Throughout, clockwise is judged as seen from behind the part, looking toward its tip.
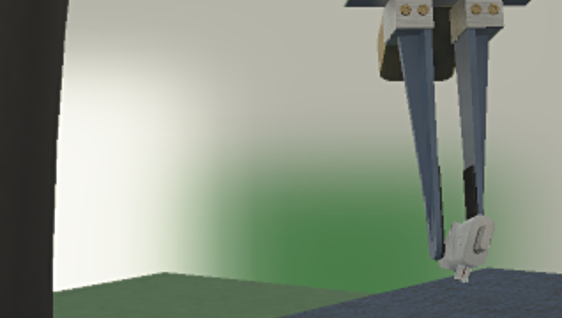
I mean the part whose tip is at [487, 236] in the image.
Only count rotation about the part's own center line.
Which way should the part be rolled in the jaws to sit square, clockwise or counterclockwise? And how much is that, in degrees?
Clockwise, 20°
